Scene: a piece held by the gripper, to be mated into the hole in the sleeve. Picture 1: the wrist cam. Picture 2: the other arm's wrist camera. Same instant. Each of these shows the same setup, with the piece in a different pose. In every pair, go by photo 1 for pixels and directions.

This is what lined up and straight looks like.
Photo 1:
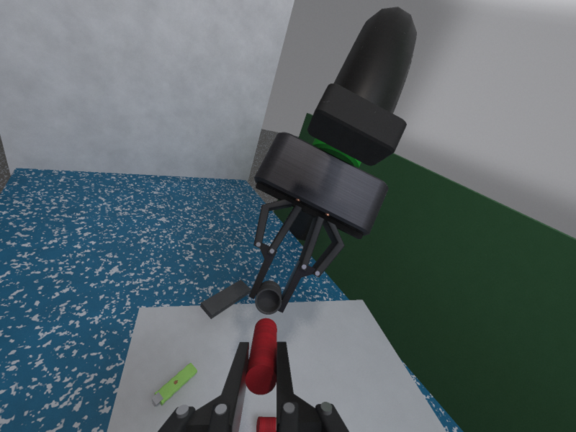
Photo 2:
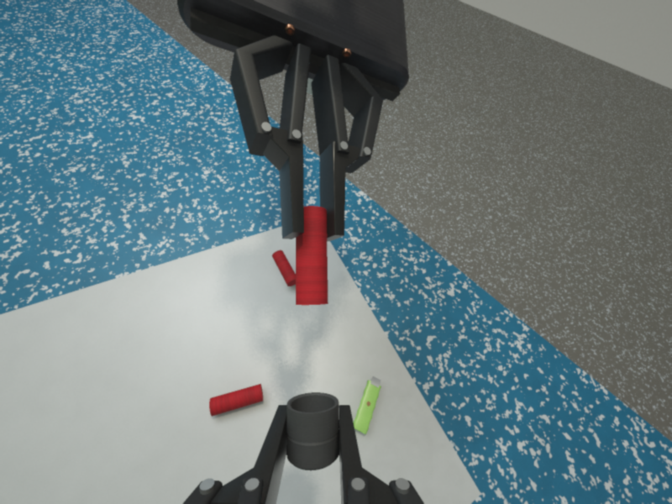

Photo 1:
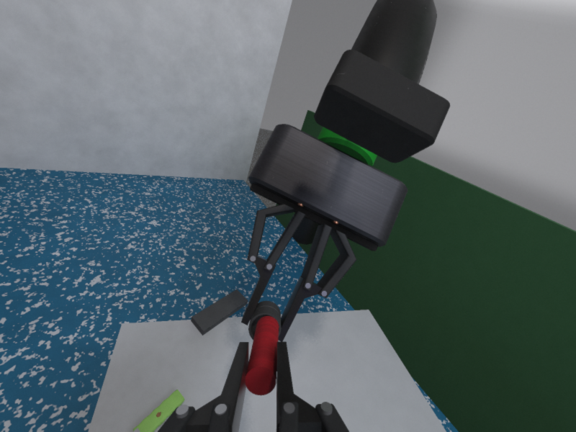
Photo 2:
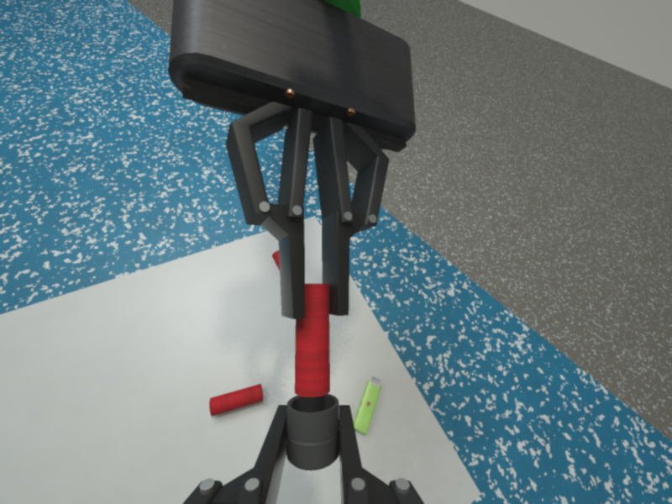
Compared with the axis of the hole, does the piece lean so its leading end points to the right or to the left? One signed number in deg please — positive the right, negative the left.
1.6

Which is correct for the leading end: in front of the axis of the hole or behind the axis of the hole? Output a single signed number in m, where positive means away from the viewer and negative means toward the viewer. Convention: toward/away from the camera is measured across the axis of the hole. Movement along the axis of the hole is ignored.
-0.0060
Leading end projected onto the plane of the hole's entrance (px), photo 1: (268, 321)

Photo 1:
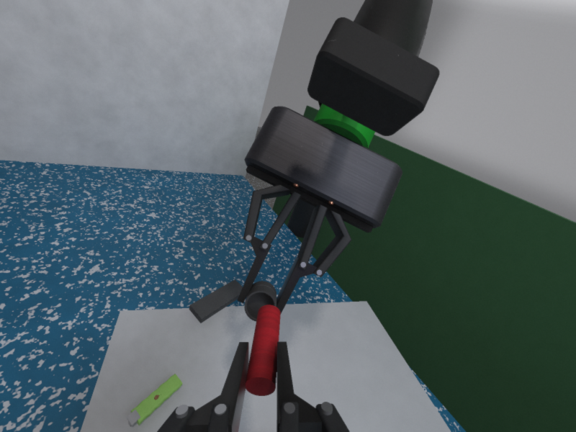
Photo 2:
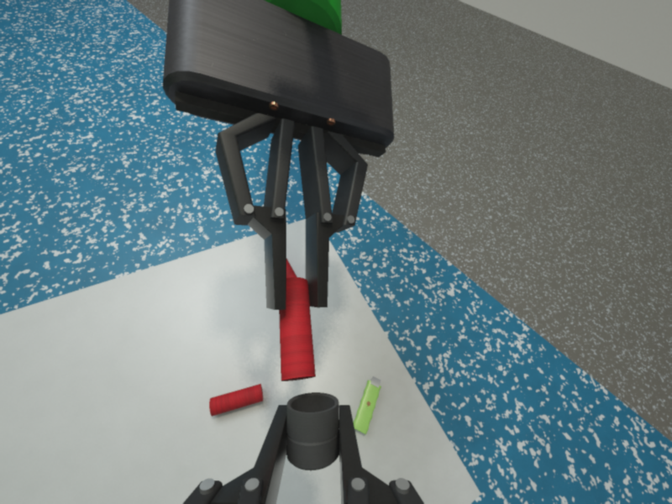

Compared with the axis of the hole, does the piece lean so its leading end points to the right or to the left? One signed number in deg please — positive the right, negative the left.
1.3

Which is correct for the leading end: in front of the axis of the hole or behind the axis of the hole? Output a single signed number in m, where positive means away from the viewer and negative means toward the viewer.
-0.0011
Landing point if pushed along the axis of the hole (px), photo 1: (269, 306)

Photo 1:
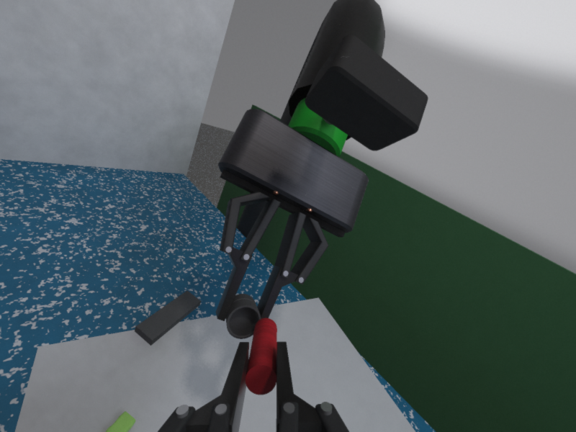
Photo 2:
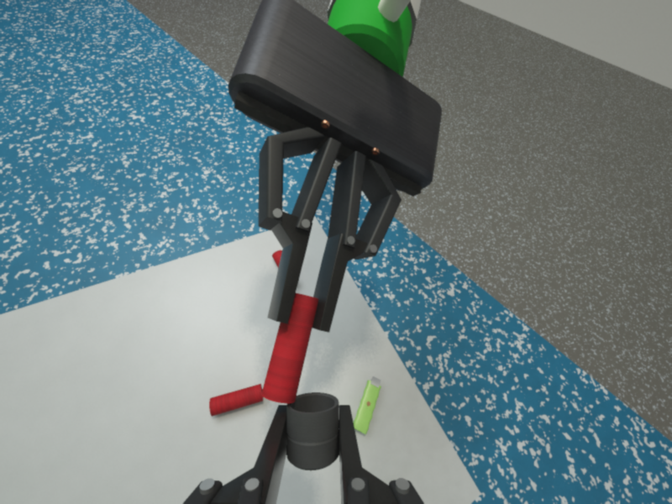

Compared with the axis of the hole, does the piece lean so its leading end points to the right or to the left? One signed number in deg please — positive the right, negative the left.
14.4

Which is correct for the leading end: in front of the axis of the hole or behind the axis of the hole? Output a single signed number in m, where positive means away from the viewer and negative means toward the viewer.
0.0103
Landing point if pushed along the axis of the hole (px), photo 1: (264, 326)
